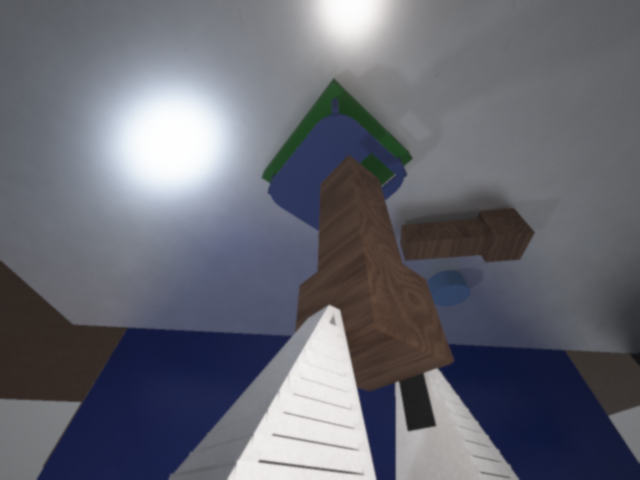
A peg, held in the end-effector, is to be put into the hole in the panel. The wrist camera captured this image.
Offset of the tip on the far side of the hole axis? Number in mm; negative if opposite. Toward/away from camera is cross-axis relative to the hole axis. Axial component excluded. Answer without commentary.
-19.3

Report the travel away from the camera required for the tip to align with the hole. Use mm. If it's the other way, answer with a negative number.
19.3

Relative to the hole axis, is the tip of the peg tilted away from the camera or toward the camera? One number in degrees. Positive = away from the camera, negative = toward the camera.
-0.3

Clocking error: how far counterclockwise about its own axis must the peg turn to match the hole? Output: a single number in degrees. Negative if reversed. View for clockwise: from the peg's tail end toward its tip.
0.0
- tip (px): x=349, y=181
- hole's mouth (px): x=370, y=177
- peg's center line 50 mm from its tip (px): x=355, y=232
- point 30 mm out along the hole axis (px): x=375, y=199
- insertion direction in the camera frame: [0.01, -0.68, 0.73]
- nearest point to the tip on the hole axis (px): x=375, y=200
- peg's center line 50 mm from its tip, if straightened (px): x=355, y=231
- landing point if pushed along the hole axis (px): x=347, y=159
